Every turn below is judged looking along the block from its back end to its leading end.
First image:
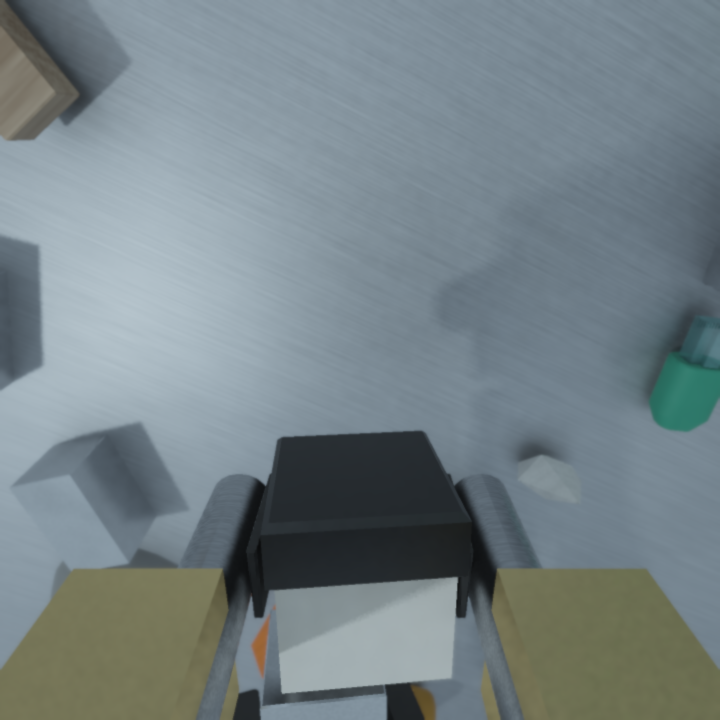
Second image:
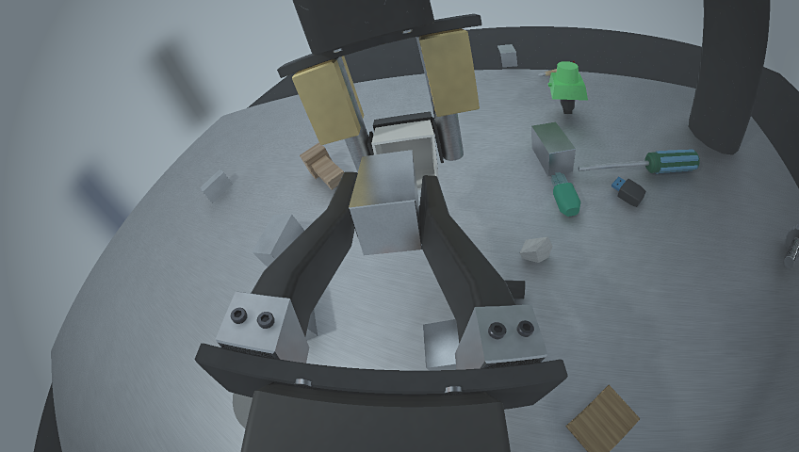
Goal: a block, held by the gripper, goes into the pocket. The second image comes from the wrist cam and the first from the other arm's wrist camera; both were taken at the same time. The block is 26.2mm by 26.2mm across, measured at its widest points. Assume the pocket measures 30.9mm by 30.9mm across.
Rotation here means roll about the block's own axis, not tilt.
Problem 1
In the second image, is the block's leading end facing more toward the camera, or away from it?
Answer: away

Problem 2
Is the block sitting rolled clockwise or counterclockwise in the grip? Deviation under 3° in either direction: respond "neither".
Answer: counterclockwise
